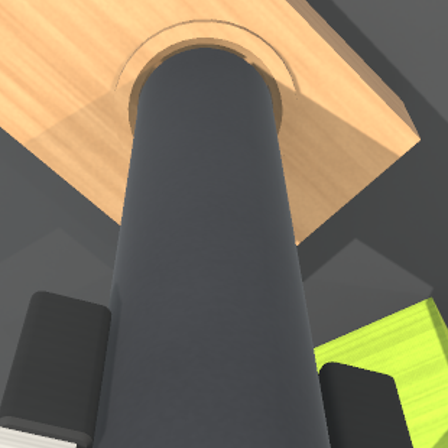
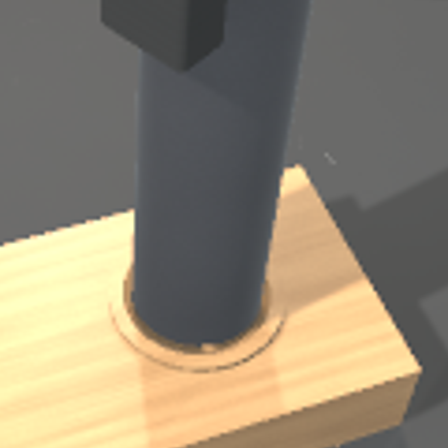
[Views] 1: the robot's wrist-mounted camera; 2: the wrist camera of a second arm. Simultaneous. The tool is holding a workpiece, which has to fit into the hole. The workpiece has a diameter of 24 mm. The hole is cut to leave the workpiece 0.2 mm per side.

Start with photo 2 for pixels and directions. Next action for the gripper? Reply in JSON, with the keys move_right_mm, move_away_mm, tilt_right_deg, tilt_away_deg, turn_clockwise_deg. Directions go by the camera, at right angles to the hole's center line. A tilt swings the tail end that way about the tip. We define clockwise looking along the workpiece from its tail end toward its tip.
{"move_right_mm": 0.0, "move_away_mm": 0.0, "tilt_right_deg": 0, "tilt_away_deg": 0, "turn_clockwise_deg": 0}
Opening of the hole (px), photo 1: [205, 113]
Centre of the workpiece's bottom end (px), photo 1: [205, 114]
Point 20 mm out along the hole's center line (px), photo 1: [205, 159]
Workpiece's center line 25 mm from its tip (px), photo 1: [205, 173]
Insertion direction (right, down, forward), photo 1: [0.00, -0.54, 0.84]
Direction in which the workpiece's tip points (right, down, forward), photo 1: [0.00, -0.54, 0.84]
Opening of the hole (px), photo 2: [196, 292]
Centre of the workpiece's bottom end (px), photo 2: [196, 291]
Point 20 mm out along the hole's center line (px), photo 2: [203, 224]
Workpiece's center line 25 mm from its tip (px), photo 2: [205, 205]
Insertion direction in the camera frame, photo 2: [-0.02, 0.63, 0.78]
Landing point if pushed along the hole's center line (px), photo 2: [196, 292]
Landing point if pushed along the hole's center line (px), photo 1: [205, 113]
